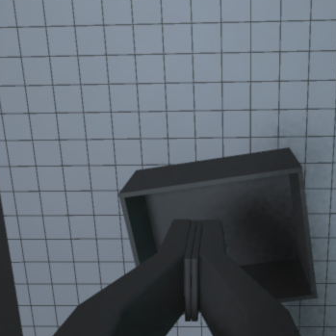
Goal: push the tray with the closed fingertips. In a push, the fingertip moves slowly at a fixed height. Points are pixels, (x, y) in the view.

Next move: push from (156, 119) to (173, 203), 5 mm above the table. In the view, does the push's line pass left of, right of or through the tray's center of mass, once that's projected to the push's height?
Left of it

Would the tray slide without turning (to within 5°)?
No.
